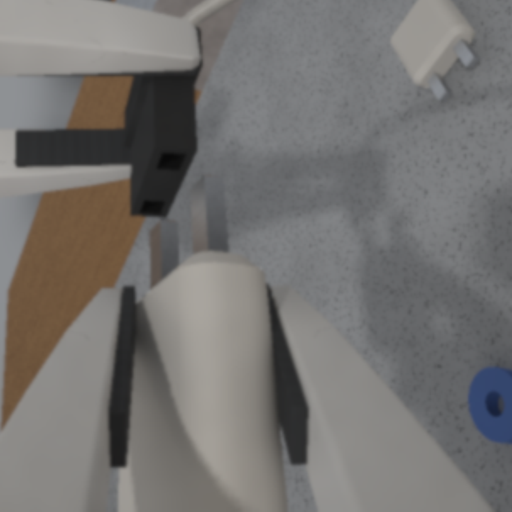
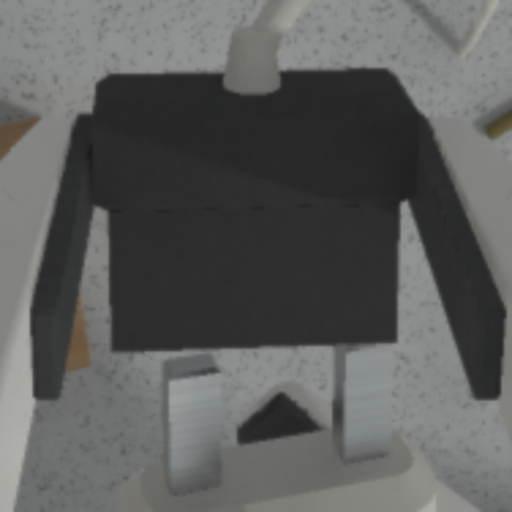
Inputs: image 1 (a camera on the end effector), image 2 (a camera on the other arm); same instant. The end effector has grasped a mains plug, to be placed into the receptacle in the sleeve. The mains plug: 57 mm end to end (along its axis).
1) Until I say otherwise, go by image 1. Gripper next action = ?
Roll the mains plug 11 deg counterclockwise, as seen from its back end. Shift the mains plug 5 mm left and 3 mm to the far side. Then guide it straight in.

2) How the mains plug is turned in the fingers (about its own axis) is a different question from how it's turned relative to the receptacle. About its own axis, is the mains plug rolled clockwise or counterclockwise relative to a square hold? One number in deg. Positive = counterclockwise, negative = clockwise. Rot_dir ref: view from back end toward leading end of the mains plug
-22

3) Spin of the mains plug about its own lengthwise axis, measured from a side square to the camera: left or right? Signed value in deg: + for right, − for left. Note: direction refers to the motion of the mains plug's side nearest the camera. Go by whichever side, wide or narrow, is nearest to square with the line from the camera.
24
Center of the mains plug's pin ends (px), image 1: [183, 204]
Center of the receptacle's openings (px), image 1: [161, 185]
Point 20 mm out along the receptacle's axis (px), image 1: [162, 280]
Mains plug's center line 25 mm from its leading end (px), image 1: [188, 332]
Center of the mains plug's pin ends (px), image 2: [279, 349]
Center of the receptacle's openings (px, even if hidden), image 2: [251, 326]
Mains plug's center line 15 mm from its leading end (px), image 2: [278, 459]
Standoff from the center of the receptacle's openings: 6 mm
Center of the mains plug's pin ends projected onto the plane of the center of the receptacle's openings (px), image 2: [279, 307]
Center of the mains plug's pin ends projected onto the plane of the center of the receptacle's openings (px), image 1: [183, 179]
